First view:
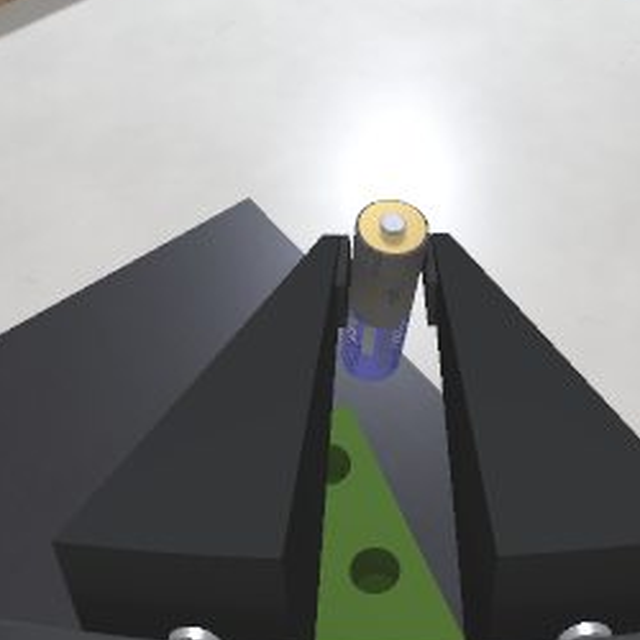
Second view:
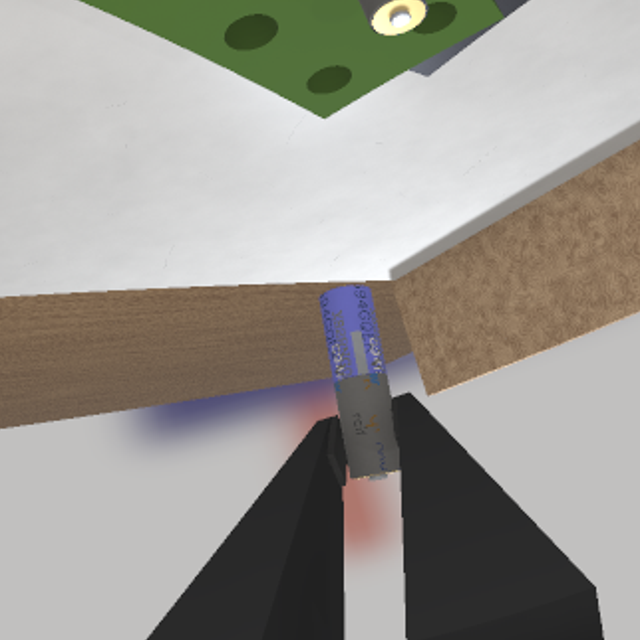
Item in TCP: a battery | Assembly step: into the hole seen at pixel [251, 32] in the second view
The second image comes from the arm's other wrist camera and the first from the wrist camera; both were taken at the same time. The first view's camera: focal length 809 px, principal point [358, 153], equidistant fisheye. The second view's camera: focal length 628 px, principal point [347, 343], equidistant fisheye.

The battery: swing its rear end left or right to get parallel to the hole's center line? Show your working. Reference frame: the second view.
Leading end at [344, 293]
50 mm back along its center line: [377, 475]
If it were straight, that would be at [399, 469]
The difference has a component of 21.8 px left
At about 3.85 px/mm, that's 21.8 / 3.85 = 5.7 mm
Its rear end leans asin(5.7 / 50) = 7° that way, so its leading end points right
So: Right
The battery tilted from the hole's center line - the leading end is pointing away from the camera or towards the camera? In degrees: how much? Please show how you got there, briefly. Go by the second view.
If it were straight, the battery would be seen about 75° from end-on
It's seen about 73° from end-on
Its rear end leans 75 - 73 = 2° towards the camera, so its leading end points away from the camera
So: Away, 2°
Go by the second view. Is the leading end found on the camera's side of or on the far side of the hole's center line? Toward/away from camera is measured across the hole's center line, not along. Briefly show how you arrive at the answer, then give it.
The second view: leading end at [344, 293], hole at [251, 32]
The first view: leading end at [370, 356], hole at [374, 570]
Let g be the gap along the axis, d the offset away from the second view's camera, and s the offset to the right in the second view
s ≈ 3.3 mm
In the second view it looks 73.4 mm out along the axis: 0.76 g + 0.65 d - 0.01 s = 73.4
In the first view it looks 51.1 mm out along the axis: 0.3 g + 0.94 d + 0.16 s = 51.1
Solving: g = 69.6 mm, d = 31.6 mm
So: Far side
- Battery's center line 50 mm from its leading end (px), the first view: [392, 226]
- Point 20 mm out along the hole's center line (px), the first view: [373, 549]
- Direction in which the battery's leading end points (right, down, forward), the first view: [-0.07, 0.69, 0.72]
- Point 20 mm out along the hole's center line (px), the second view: [268, 88]
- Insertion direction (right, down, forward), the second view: [-0.29, -0.94, 0.19]
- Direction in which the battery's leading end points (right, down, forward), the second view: [-0.17, -0.96, 0.22]
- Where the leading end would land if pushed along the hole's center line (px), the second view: [281, 90]
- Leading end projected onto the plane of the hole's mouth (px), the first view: [375, 475]
